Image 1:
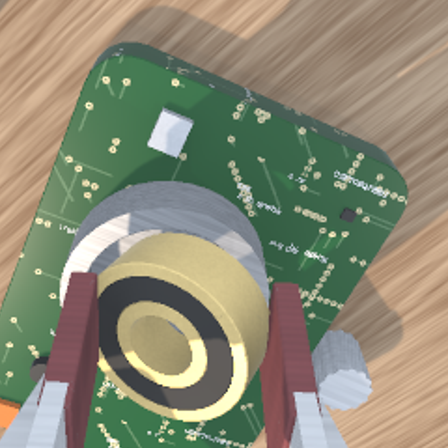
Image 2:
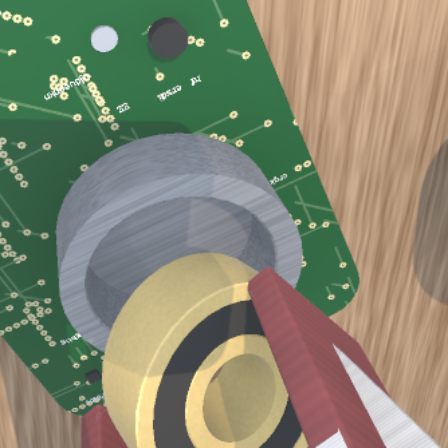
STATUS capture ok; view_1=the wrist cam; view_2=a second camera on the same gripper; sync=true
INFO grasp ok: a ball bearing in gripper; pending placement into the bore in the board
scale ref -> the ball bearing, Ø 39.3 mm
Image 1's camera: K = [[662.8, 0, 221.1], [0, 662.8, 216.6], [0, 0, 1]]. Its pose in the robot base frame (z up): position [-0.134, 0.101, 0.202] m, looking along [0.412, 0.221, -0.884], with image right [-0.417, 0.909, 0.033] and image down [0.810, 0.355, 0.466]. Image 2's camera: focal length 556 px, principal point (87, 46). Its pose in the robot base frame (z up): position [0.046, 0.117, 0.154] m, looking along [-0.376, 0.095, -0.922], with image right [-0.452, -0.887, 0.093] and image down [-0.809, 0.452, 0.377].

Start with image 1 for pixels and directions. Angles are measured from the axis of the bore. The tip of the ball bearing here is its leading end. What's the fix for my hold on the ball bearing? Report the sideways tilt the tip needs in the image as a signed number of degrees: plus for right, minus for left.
-26°
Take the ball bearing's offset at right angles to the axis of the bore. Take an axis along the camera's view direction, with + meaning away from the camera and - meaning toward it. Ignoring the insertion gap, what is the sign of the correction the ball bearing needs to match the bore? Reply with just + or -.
+
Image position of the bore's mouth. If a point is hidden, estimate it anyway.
(165, 301)
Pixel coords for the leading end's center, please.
(189, 311)
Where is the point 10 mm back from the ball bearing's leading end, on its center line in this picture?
(169, 335)
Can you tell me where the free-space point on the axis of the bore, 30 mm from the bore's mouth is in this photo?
(159, 386)
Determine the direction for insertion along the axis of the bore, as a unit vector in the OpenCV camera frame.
[-0.03, -0.47, 0.88]
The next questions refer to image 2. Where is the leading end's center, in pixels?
(195, 354)
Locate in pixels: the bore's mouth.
(182, 277)
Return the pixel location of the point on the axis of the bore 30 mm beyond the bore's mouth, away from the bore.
(230, 422)
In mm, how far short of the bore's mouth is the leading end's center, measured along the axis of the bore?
11.4 mm
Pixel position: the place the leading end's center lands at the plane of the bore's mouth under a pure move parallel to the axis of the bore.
(180, 306)
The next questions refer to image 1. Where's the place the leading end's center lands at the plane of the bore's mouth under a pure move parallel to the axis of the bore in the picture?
(190, 283)
